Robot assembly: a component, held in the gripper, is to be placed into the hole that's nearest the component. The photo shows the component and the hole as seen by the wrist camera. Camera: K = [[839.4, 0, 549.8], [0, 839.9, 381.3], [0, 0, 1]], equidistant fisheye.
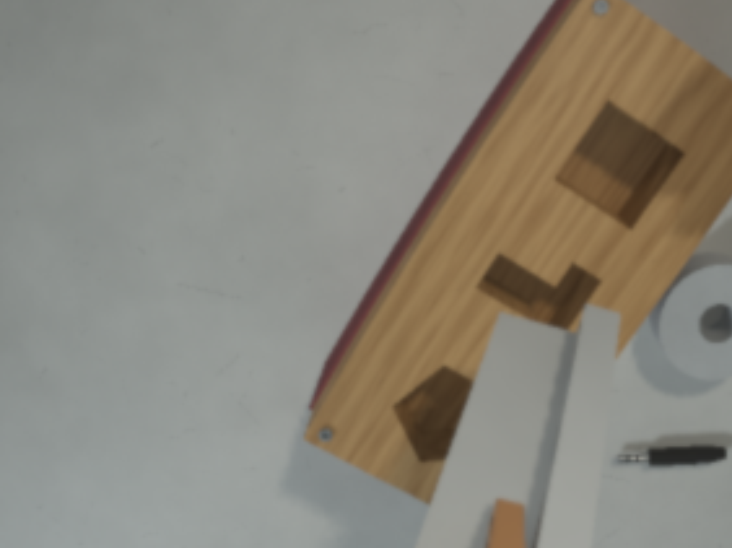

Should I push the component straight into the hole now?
Not yet. Tilt the component's rear end 16 deg right and 7 deg toward the camera, pivoting on its tip. Twist it 20 deg clockwise, as seen from its rear end. Shift the component 1.6 mm left and 1.8 mm toward the camera. Then push it straight in.
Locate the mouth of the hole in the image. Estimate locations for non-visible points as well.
[530, 296]
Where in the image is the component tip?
[550, 342]
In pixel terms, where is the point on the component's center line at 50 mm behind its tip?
[519, 467]
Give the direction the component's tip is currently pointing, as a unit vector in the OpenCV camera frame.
[0.13, -0.56, 0.82]
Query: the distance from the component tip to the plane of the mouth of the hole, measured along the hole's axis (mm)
35.1 mm
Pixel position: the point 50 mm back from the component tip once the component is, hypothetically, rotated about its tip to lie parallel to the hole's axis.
[578, 429]
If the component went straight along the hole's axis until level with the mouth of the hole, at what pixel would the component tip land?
[537, 300]
